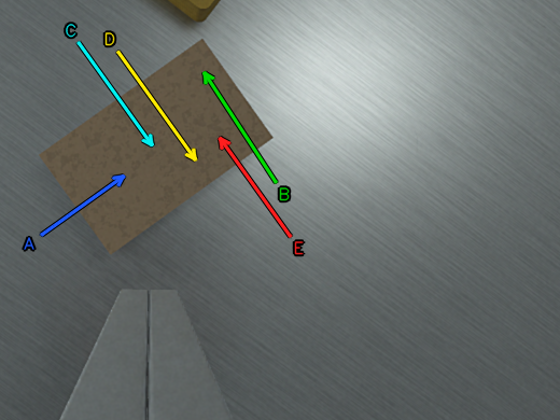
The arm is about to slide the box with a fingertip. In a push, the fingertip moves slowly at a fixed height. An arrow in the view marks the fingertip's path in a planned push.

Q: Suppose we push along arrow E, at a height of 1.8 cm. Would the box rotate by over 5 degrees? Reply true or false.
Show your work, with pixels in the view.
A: The push goes from [290, 236] to [220, 138].
In the view, it goes mostly up.
The center of mass is at [156, 149].
The push's line passes right of the center of mass.
Pushing up, right of the center of mass, turns it counterclockwise.
Answer: true
